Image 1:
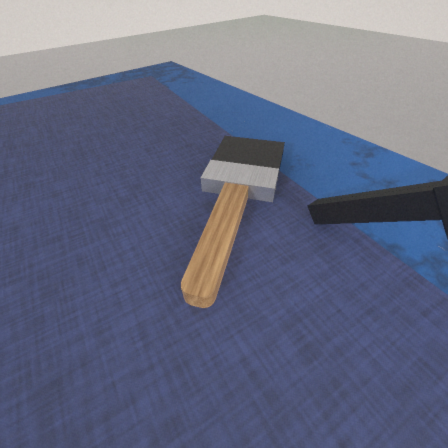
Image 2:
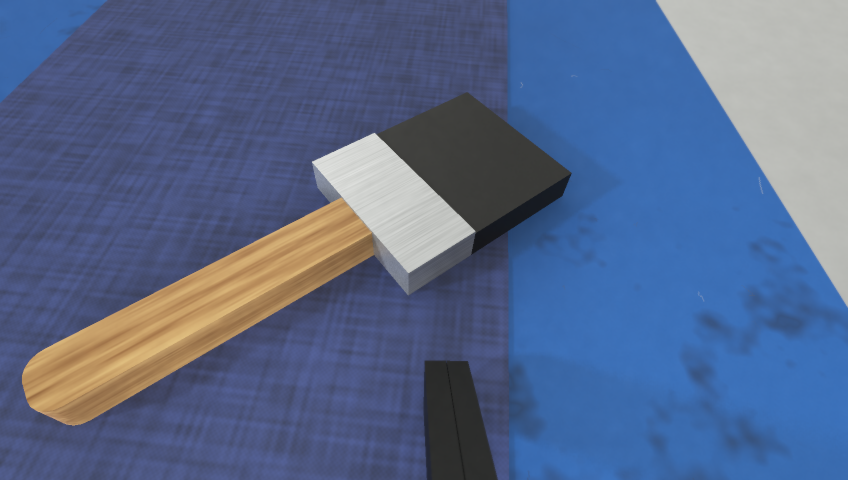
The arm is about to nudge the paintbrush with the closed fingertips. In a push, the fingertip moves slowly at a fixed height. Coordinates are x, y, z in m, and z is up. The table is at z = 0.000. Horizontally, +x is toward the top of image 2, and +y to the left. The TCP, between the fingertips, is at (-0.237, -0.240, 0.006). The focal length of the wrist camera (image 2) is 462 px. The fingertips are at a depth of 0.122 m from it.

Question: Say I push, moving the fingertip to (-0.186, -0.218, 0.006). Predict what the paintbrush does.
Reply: It slides along with almost no turn.

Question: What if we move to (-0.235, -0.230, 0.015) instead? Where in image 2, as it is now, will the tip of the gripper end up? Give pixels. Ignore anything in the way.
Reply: (406, 361)

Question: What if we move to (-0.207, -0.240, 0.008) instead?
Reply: (442, 280)
